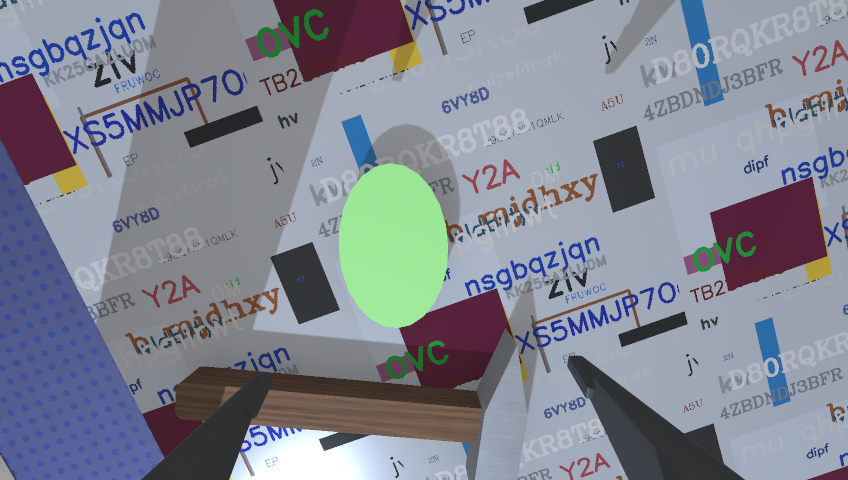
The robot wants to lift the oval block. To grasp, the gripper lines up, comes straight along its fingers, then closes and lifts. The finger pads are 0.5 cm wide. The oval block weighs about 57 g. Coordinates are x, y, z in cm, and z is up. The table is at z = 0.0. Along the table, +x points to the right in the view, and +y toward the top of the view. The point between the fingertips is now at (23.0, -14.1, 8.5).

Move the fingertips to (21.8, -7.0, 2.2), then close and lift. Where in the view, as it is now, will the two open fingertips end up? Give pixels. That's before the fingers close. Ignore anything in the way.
(288, 179) and (496, 171)

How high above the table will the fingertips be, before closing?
2.2 cm

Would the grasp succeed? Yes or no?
No

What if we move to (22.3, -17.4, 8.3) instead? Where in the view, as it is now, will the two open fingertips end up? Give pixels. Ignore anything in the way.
(259, 459) and (541, 441)

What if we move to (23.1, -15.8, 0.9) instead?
(328, 336) and (509, 326)

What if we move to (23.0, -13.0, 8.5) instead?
(269, 347) and (568, 331)

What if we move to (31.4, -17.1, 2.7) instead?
(478, 370) and (670, 359)

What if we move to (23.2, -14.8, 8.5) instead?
(278, 395) and (571, 378)

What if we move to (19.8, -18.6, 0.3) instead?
(277, 377) and (452, 368)

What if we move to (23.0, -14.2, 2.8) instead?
(316, 321) and (519, 310)

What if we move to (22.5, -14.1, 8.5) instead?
(255, 377) and (552, 360)
